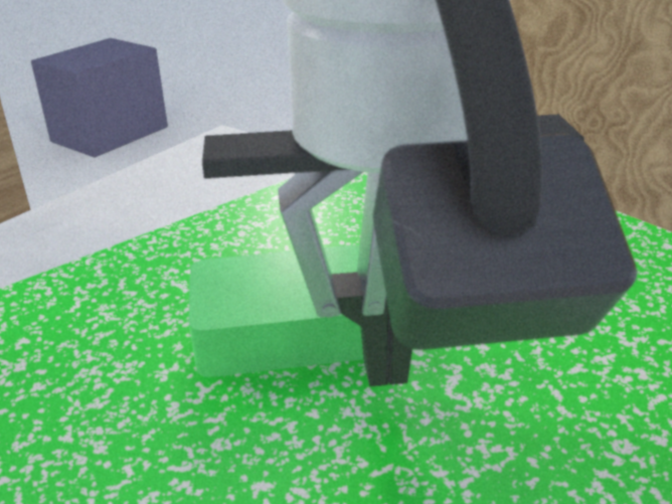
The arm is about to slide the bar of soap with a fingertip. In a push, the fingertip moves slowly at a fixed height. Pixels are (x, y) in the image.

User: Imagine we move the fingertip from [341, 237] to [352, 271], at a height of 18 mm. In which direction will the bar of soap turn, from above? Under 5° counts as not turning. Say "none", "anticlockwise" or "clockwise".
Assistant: clockwise
